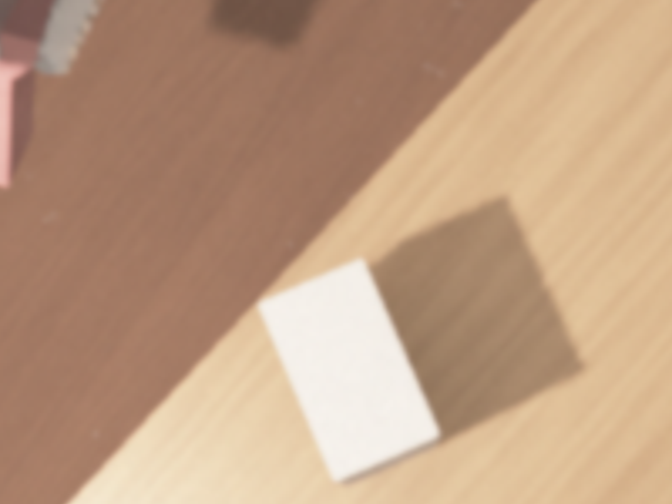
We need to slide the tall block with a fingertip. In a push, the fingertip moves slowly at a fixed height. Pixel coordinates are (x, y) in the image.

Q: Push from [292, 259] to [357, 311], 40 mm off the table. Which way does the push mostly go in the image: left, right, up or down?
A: right

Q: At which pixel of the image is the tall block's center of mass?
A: [354, 381]

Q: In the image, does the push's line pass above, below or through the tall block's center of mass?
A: Above it

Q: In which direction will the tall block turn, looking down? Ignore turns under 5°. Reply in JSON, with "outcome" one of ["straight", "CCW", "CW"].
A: {"outcome": "CW"}
